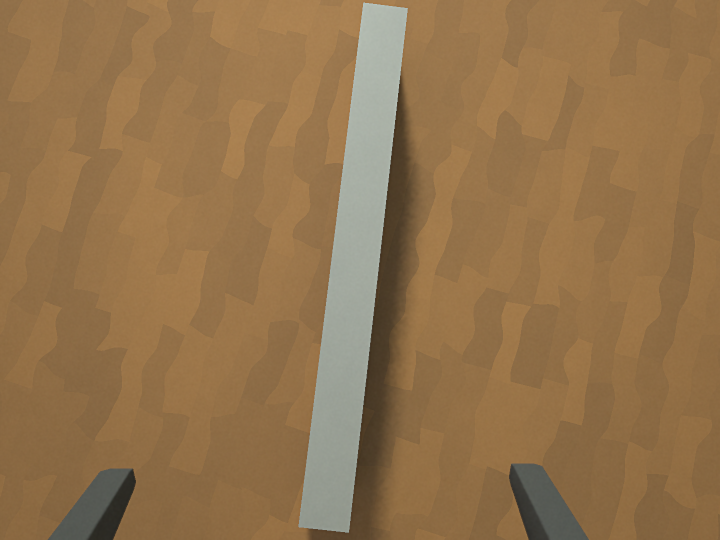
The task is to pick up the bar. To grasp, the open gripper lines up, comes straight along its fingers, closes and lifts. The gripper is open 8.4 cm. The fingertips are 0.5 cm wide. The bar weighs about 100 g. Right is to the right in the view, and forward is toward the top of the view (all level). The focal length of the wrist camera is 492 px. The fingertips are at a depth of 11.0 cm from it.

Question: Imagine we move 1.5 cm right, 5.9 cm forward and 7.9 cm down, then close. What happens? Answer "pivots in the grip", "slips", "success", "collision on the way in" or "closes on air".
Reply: success

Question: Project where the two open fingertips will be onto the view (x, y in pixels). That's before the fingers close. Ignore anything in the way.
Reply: [266, 259] and [477, 259]

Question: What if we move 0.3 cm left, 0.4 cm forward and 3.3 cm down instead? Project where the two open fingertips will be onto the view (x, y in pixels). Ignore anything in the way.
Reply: [174, 427] and [463, 424]
